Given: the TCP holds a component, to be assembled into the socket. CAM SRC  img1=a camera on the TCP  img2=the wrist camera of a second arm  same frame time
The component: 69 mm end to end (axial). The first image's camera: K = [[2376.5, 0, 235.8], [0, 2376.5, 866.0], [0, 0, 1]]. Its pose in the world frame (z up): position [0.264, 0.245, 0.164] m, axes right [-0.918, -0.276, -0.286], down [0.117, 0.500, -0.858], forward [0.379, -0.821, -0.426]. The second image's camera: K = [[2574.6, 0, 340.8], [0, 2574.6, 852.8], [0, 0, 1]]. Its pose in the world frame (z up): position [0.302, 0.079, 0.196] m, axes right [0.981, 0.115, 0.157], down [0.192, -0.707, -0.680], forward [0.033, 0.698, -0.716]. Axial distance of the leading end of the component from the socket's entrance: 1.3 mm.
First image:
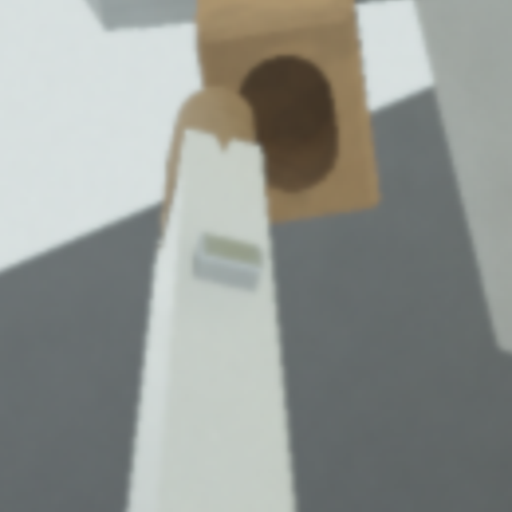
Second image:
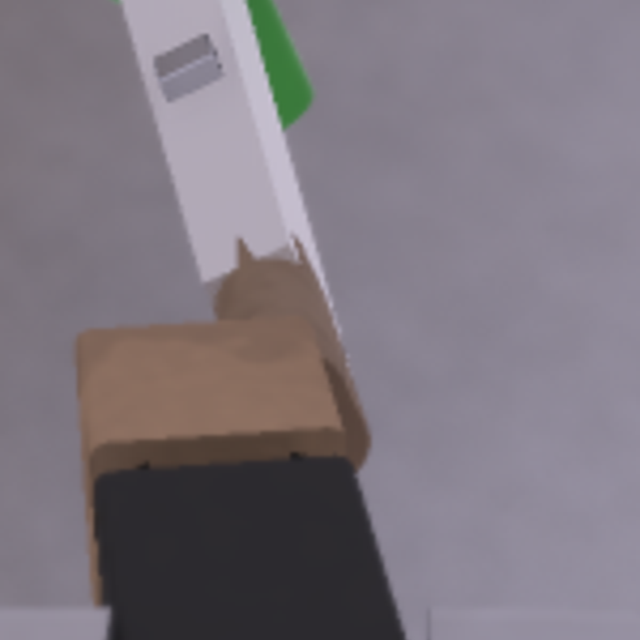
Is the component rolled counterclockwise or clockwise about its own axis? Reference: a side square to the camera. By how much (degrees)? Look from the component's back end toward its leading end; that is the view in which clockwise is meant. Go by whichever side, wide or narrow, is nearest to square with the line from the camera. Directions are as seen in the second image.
clockwise, 9 deg
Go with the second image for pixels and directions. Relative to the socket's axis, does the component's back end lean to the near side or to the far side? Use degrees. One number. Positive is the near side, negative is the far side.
1
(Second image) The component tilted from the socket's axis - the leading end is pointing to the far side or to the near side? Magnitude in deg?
far side, 1 deg
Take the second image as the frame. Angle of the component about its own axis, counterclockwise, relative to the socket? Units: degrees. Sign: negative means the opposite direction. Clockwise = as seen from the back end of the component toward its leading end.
-23
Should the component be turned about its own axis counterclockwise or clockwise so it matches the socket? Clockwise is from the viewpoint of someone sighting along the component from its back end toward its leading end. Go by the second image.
counterclockwise
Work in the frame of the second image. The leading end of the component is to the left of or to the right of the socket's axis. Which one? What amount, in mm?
right, 3.5 mm
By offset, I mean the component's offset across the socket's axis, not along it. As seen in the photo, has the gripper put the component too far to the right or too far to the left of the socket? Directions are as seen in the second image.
It has put it too far to the right.
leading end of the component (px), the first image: (209, 145)
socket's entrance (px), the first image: (288, 124)
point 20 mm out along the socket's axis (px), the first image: (296, 314)
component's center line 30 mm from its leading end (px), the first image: (202, 456)
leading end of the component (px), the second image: (305, 423)
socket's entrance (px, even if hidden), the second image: (197, 452)
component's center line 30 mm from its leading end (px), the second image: (202, 65)
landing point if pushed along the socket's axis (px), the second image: (310, 442)
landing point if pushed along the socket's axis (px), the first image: (210, 135)
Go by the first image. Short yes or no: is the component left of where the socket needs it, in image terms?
Yes
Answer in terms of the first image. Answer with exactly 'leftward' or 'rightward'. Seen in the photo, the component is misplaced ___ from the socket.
leftward
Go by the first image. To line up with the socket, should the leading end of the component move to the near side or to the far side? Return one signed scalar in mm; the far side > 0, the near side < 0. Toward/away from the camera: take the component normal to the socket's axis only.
-0.5
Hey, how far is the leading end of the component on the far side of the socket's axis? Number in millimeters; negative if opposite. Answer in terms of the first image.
0.5
